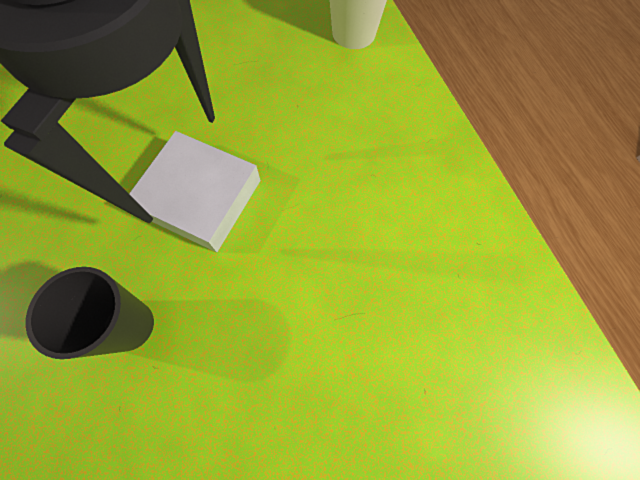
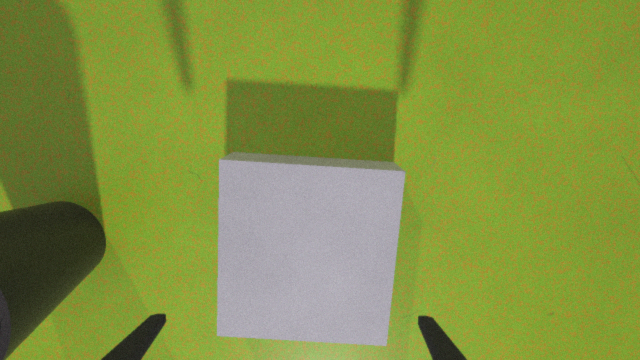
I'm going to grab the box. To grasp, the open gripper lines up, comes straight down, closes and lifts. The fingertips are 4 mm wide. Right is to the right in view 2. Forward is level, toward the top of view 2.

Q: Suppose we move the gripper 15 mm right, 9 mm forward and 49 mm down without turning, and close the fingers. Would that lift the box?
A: No

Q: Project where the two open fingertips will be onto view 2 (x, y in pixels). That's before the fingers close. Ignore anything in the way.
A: [235, 245] and [425, 247]

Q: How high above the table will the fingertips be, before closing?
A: 17 mm

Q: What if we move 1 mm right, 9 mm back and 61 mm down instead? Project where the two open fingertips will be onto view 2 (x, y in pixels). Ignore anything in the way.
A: [215, 270] and [390, 271]

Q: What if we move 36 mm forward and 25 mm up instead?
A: [120, 250] and [446, 253]

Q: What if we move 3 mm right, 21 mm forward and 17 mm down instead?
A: [185, 248] and [416, 250]

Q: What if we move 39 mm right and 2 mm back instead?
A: [273, 324] and [524, 326]

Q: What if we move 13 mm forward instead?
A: [163, 286] and [419, 288]

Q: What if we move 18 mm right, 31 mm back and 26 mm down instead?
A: [234, 349] and [440, 351]
